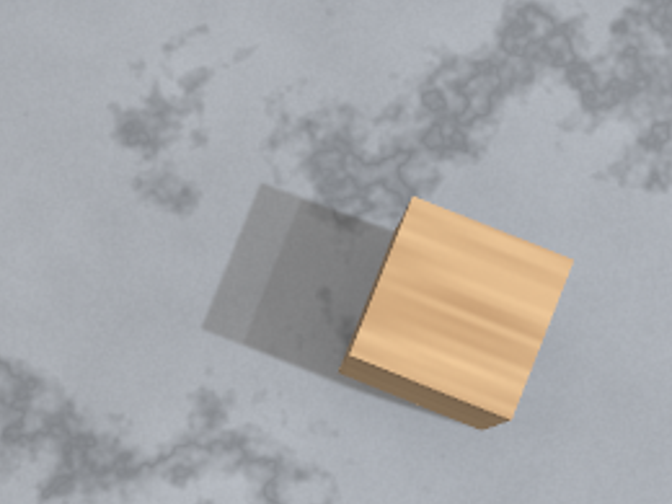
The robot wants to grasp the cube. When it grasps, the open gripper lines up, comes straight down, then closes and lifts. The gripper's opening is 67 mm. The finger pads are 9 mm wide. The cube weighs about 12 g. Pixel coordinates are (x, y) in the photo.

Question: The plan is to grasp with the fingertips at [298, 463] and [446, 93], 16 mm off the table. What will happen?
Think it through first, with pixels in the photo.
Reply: Way in: clear.
The fingers overlap it by 12 mm from their tips.
Width at the pads: 27 mm
Once gripped, the pads press on it head-on.
Weight: about 12 g
Center of mass: [449, 319], 13 mm horizontally from the middle of where it's gripped
The pads can hold that.
Answer: It's held firmly, and lifts cleanly.
